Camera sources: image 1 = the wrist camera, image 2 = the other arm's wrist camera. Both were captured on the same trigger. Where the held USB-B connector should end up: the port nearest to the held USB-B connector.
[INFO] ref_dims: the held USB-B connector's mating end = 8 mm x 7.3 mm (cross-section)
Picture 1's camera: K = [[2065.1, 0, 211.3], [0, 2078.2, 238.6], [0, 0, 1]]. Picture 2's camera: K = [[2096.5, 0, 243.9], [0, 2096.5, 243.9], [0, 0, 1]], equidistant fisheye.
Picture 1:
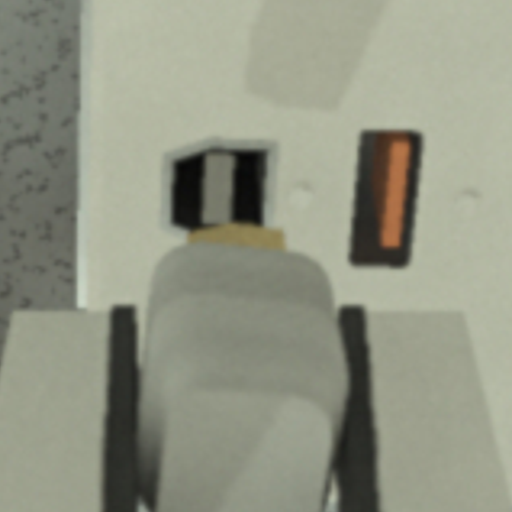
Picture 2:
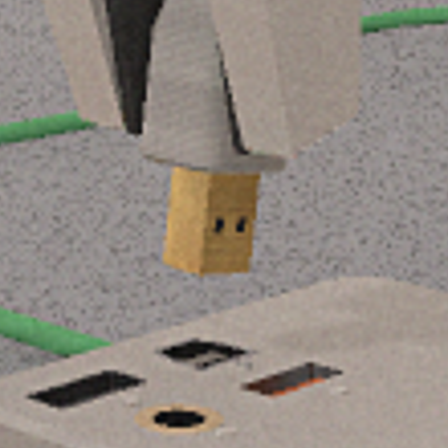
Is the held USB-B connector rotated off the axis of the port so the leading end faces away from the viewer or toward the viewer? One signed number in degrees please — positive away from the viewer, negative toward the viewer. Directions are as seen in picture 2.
-5

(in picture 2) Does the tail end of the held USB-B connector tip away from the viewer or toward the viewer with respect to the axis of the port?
Away
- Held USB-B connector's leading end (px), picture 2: (202, 268)
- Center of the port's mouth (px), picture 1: (218, 194)
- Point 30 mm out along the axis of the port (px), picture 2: (206, 98)
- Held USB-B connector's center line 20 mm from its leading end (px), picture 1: (237, 386)
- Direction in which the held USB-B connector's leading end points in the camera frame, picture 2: [-0.11, 0.98, 0.16]
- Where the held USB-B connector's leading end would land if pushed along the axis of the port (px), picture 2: (200, 356)
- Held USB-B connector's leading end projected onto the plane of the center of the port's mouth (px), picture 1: (227, 205)

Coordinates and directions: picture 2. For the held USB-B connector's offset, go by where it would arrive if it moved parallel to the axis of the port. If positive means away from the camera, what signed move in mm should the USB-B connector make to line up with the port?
+1 mm

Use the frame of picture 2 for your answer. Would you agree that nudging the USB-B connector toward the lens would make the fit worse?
Yes
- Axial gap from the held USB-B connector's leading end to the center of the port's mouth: 11 mm
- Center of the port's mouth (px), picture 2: (201, 353)
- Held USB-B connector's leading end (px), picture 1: (230, 271)

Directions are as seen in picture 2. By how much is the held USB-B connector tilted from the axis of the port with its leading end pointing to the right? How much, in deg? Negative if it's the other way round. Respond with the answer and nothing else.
-5

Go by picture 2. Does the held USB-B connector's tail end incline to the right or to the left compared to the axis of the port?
Right
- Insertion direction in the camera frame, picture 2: [-0.03, 0.97, 0.25]
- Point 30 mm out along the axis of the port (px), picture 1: (224, 400)
